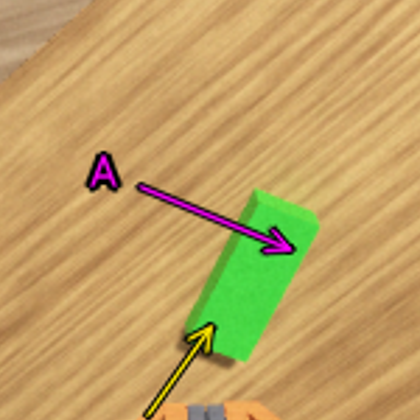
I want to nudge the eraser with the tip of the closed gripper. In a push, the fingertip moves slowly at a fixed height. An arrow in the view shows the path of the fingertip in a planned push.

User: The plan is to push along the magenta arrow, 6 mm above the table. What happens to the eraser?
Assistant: It slides, and turns clockwise by about 50° (seen from above).
